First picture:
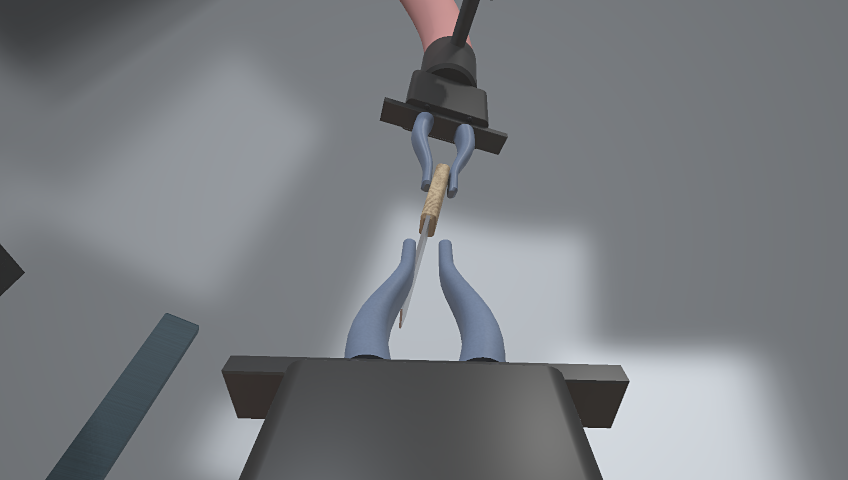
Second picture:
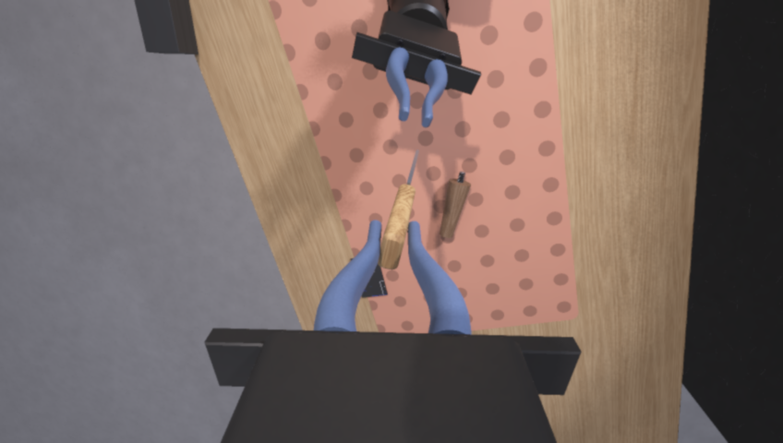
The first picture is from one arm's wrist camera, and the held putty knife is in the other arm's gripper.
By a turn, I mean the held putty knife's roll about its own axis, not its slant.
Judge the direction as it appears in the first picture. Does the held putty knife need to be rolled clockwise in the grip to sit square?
yes

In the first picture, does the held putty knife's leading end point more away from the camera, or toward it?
toward

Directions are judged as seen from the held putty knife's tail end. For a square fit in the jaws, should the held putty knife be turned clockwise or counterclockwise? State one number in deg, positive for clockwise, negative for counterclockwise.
-11

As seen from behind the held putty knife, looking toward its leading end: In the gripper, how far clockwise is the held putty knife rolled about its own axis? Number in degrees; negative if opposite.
11
